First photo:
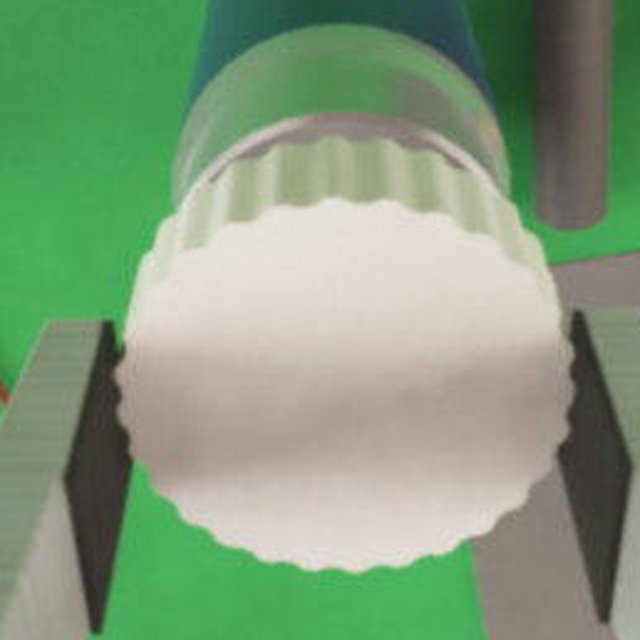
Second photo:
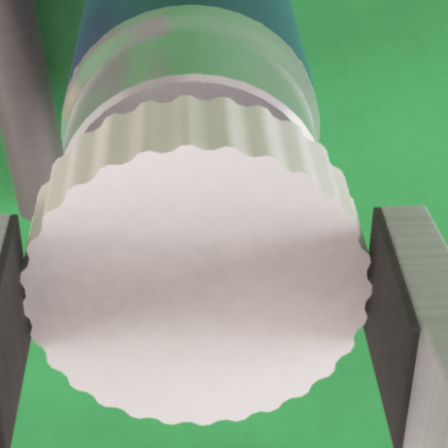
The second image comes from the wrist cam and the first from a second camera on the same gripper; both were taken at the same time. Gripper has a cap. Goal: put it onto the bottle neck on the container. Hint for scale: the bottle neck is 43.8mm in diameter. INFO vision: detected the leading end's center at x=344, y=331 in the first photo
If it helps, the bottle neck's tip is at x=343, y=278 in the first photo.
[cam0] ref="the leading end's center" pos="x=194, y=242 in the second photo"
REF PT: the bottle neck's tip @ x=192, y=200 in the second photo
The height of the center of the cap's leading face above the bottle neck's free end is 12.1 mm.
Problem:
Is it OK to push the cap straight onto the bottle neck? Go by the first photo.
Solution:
Yes. It's lined up and straight, so slide it straight on.
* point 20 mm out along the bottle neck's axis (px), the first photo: x=346, y=370
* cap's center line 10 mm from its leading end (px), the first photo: x=345, y=380
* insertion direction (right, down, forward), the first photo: [-0.01, -0.57, 0.82]
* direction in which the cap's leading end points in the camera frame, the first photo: [-0.01, -0.56, 0.83]
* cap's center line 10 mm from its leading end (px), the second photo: x=196, y=281
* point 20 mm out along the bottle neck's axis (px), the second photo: x=194, y=272
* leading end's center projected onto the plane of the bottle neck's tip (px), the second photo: x=193, y=200
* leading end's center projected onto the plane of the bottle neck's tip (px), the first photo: x=342, y=278
